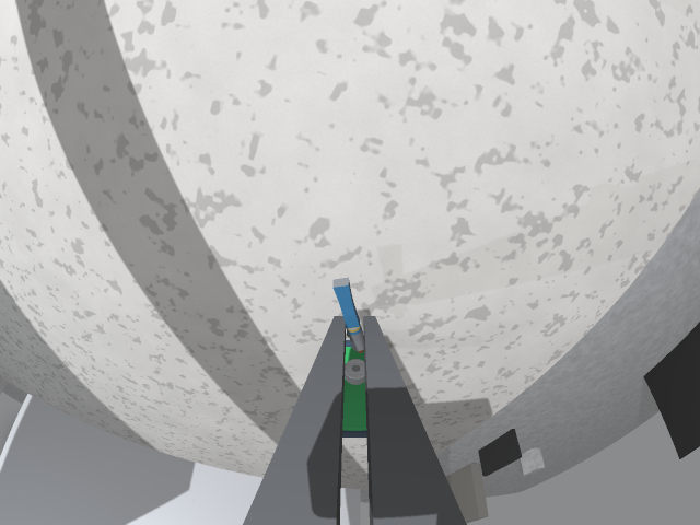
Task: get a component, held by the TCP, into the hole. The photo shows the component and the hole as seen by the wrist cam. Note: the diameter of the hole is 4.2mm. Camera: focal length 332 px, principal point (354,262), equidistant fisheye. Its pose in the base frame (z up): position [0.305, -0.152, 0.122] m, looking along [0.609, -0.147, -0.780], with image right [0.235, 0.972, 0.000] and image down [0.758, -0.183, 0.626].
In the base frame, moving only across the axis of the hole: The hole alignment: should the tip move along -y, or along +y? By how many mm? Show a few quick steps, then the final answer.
Move right ≈ -2.4 mm, along [0.24, 0.97, 0.02]
Move farther from the camera ≈ -4.0 mm, along [0.00, 0.02, -1.00]
y: -2.4 × 0.97 + -4.0 × 0.02 = -2.4 mm
Answer: -y, 2.4 mm
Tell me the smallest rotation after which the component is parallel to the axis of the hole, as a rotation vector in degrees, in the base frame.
[0, 0, -11]
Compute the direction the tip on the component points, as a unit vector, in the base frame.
[1.00, -0.05, 0.00]
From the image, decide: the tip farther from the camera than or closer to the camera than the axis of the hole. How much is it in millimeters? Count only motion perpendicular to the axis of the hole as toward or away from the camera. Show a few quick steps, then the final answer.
Tip at (361,351), hole at (356,368)
Gap along the axis ≈ 9.6 mm
Pushed straight in, it lands at (360,362)
Its miss has a component of 6.3 px farther from the camera
Scale that way ≈ 1.56 px/mm
Offset = 6.3 / 1.56 = 4.0 mm
Answer: Farther, 4.0 mm
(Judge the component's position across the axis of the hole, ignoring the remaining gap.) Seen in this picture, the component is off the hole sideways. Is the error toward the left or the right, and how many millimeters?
Toward the right, 2.4 mm
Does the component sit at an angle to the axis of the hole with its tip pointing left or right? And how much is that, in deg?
Right, 11°
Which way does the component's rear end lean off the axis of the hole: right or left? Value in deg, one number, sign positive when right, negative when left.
-11
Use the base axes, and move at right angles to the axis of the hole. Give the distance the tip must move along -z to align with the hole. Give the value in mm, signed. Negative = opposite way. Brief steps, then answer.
Move right ≈ -2.4 mm, along [0.24, 0.97, 0.02]
Move farther from the camera ≈ -4.0 mm, along [0.00, 0.02, -1.00]
z: -2.4 × 0.02 + -4.0 × -1.0 = 4.0 mm
Answer: -4.0
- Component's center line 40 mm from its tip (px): (345,296)
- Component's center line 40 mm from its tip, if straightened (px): (362,295)
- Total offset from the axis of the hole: 4.7 mm
